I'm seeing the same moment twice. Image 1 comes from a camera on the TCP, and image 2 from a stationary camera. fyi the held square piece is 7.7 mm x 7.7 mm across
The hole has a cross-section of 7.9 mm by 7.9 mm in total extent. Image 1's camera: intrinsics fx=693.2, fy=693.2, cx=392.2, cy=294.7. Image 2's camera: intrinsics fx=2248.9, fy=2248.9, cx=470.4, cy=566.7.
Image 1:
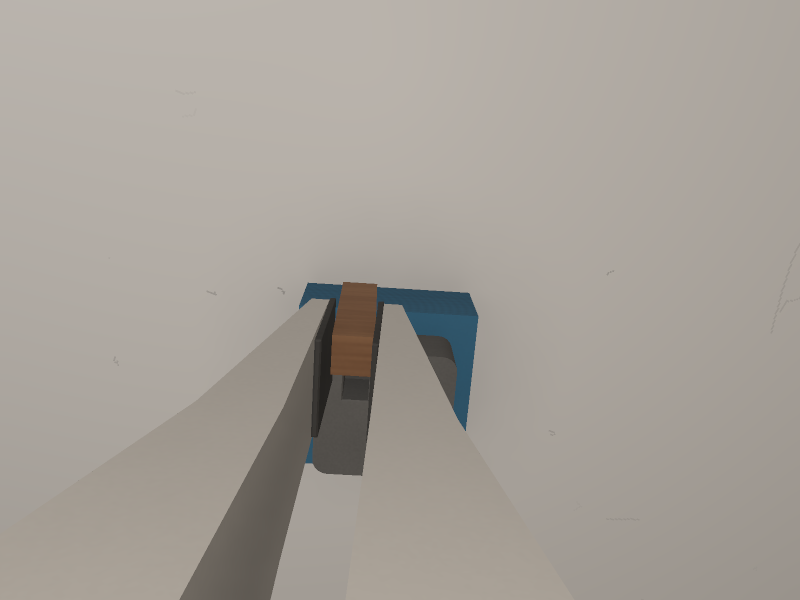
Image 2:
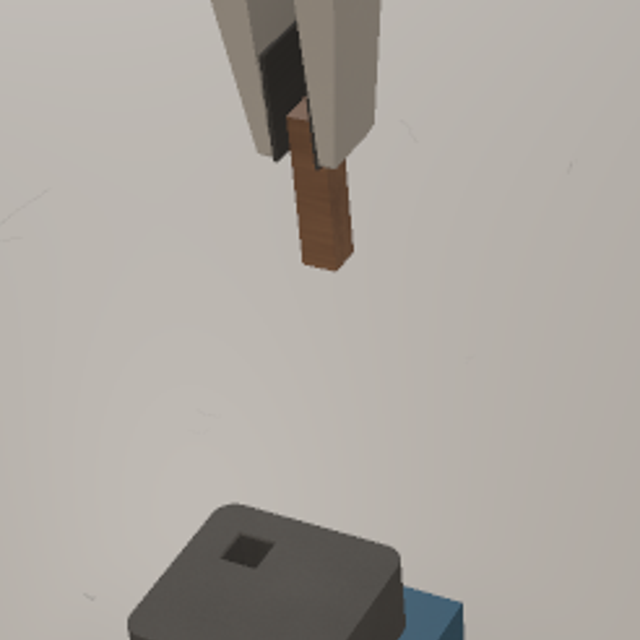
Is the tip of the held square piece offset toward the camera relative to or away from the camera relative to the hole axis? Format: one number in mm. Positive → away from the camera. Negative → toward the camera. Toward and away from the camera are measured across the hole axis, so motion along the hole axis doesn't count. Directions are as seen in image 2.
+35.9

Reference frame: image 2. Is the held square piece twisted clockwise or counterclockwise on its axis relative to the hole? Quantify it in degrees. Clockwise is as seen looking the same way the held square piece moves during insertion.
0°

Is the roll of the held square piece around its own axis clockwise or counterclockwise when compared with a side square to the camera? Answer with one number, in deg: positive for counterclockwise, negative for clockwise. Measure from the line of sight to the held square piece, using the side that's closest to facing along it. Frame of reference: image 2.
-31
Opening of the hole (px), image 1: [355, 388]
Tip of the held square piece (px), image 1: [359, 299]
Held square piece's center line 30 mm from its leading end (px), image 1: [353, 347]
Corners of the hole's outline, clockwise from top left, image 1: [343, 376], [369, 377], [367, 401], [342, 399]
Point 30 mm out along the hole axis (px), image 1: [351, 437]
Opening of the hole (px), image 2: [247, 550]
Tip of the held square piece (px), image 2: [328, 258]
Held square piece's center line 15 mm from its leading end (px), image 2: [322, 195]
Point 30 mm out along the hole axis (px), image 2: [231, 435]
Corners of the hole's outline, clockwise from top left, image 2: [240, 533], [274, 543], [255, 567], [221, 557]
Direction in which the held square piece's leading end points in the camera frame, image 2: [0.04, 0.74, 0.67]
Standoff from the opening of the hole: 43.8 mm
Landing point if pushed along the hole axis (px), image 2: [345, 427]
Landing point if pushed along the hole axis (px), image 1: [364, 253]
